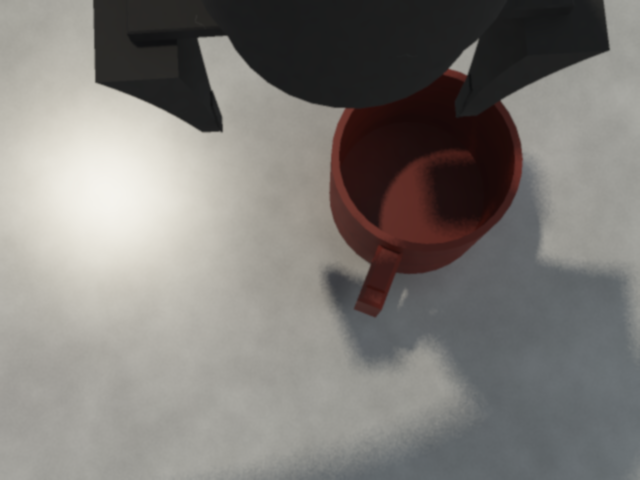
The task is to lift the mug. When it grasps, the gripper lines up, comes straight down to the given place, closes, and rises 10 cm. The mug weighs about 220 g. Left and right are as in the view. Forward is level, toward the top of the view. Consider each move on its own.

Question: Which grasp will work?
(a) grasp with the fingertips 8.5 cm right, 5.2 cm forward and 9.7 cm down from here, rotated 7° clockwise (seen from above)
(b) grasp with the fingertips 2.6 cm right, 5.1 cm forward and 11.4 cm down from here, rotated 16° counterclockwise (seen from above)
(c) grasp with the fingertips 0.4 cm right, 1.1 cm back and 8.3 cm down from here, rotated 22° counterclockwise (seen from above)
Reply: (c)

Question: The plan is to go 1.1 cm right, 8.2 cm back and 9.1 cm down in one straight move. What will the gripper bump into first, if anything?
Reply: Nothing

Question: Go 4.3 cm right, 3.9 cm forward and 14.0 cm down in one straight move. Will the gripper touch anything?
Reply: Yes

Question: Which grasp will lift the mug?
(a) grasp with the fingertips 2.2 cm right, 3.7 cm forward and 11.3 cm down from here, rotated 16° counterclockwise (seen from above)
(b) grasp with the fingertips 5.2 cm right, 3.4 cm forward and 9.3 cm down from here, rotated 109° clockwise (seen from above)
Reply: (b)

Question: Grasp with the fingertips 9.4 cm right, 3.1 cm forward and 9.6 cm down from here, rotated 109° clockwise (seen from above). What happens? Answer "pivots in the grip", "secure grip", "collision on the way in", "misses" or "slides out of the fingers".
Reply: collision on the way in

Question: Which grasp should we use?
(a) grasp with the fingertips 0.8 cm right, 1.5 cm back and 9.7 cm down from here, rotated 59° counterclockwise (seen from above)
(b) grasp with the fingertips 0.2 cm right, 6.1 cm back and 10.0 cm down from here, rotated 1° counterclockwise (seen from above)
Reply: (a)

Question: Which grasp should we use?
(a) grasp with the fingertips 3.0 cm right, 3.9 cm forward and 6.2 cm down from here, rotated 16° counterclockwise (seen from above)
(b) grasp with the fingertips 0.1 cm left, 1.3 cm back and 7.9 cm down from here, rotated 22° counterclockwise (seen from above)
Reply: (b)

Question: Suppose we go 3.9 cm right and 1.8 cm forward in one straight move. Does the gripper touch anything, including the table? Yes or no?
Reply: No

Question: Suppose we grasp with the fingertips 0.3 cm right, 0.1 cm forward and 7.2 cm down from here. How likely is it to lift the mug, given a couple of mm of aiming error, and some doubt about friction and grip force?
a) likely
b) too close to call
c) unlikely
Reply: b
